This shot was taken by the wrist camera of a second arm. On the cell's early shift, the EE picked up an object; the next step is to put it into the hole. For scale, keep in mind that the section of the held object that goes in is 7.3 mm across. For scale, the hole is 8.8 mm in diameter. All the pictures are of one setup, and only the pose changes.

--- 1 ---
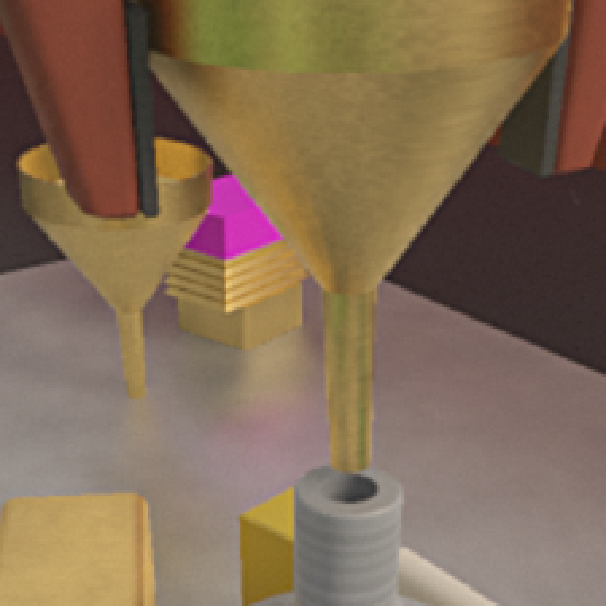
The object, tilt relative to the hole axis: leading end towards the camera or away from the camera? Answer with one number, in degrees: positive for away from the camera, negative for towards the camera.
0

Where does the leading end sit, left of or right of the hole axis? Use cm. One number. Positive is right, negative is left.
0.02

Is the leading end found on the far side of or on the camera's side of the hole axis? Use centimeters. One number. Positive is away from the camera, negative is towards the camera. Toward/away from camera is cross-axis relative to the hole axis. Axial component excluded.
0.22
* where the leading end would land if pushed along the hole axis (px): (349, 480)

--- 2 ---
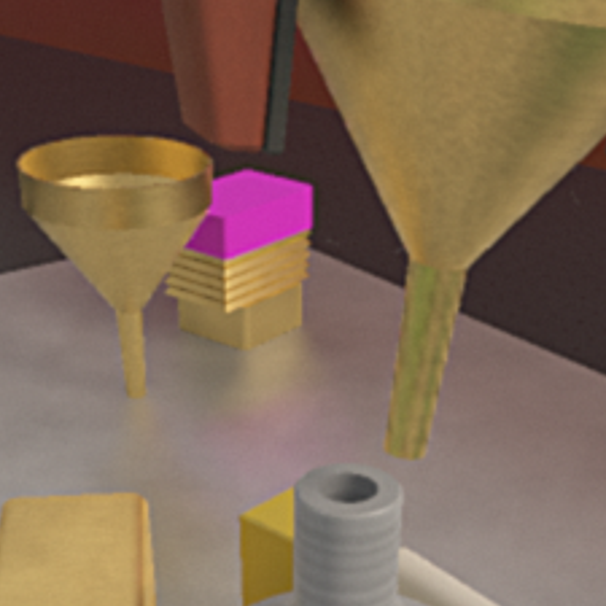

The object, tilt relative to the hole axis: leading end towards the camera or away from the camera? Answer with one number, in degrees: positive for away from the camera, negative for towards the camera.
-3

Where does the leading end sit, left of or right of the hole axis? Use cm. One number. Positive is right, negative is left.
0.76

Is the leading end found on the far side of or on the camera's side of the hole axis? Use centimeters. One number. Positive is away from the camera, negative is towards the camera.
-0.26
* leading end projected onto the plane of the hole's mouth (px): (401, 499)

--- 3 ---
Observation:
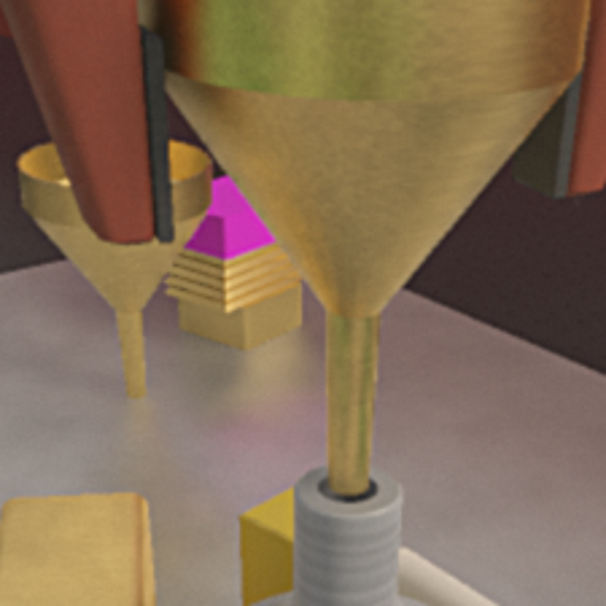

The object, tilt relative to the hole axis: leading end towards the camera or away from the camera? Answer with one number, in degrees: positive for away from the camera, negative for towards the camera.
0

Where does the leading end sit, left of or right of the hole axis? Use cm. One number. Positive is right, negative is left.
0.00

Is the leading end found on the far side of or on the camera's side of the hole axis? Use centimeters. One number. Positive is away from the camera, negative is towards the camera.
0.00
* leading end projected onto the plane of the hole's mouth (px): (348, 487)

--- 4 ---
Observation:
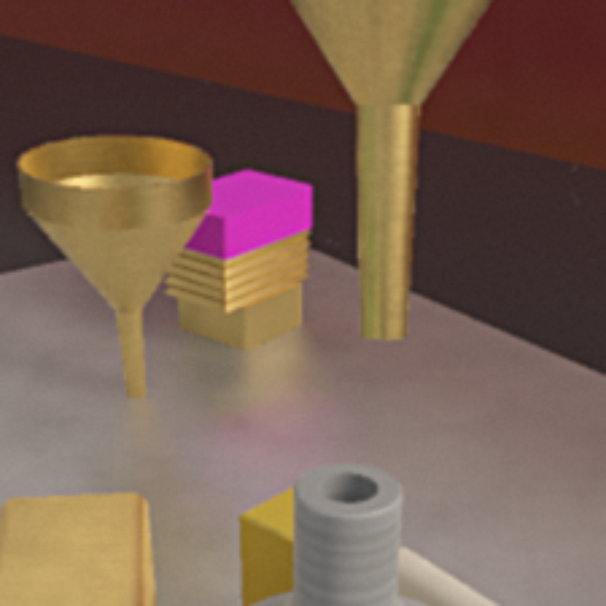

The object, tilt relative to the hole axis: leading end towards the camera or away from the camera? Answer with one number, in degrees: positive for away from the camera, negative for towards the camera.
-12

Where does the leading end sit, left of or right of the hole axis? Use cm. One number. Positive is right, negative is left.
0.40

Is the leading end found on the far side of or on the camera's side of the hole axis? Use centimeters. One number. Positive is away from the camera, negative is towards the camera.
-0.81
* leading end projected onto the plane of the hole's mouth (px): (375, 518)

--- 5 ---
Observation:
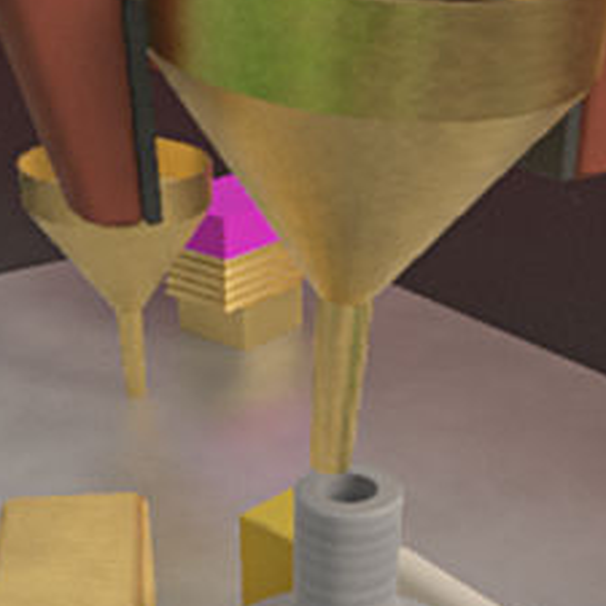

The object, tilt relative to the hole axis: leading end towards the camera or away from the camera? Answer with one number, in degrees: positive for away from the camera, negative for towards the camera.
7

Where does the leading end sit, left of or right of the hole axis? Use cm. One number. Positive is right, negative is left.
-0.26

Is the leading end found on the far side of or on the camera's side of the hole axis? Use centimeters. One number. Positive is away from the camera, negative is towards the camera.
-0.09
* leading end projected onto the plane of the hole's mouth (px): (329, 490)

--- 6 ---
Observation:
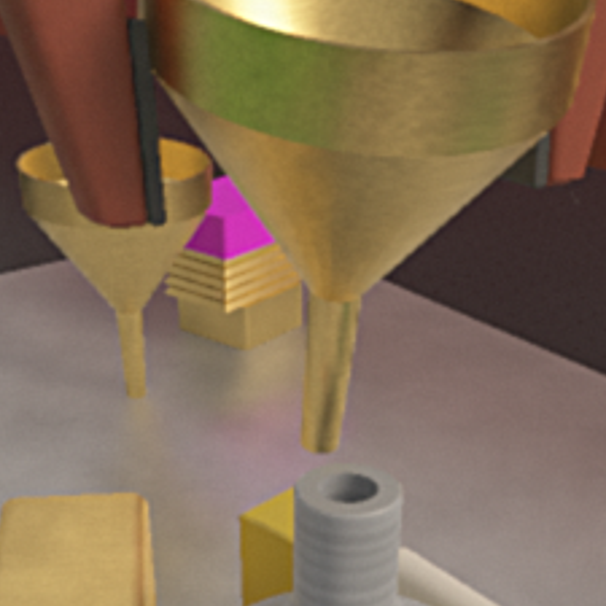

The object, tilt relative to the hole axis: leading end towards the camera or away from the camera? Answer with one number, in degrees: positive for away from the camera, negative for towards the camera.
11

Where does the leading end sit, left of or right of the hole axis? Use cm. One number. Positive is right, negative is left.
-0.44

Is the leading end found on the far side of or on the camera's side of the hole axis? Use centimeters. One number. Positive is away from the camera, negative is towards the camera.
1.18
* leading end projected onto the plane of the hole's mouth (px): (319, 448)
